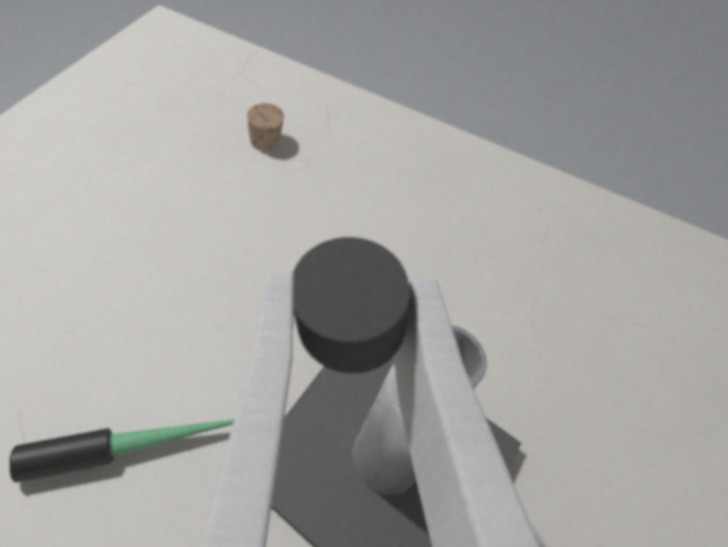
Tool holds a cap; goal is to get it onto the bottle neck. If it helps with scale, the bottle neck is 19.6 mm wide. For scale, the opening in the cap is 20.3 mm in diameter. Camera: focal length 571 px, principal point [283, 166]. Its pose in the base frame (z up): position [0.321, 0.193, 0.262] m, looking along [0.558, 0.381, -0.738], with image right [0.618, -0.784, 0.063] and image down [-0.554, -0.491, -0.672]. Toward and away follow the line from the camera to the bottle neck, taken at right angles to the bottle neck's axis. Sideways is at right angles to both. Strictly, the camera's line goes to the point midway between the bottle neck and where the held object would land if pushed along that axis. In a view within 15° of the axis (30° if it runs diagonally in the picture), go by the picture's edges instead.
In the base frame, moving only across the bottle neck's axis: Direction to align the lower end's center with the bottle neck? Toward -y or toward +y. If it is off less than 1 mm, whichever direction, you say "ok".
-y
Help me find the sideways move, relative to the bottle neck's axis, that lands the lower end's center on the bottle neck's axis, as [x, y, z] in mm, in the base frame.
[32.7, -21.5, 0.0]
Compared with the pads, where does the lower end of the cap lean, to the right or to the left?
right
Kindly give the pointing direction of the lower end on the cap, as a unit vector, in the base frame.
[0.10, -0.15, -0.98]
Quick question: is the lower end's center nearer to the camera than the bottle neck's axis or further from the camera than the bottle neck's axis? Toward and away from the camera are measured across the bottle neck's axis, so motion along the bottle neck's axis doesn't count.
nearer
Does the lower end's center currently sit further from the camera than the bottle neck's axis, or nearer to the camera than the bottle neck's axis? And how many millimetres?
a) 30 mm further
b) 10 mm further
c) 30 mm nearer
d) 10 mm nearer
c
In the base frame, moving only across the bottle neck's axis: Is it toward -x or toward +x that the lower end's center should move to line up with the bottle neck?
+x
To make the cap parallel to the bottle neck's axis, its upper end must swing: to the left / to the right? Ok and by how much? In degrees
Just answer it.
9° right
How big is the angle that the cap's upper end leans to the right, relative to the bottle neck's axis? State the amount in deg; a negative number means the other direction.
-9
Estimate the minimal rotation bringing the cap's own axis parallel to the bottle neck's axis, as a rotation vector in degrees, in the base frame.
[8, 6, 0]
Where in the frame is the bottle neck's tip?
[453, 354]
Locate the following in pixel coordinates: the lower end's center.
[350, 321]
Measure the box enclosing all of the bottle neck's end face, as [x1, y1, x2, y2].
[419, 323, 487, 388]
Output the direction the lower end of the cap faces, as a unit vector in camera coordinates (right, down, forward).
[0.12, 0.68, 0.73]
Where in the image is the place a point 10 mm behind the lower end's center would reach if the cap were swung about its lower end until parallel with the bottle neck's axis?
[358, 297]
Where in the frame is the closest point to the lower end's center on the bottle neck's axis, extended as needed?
[505, 276]
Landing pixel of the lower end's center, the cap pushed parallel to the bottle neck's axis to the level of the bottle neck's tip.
[327, 395]
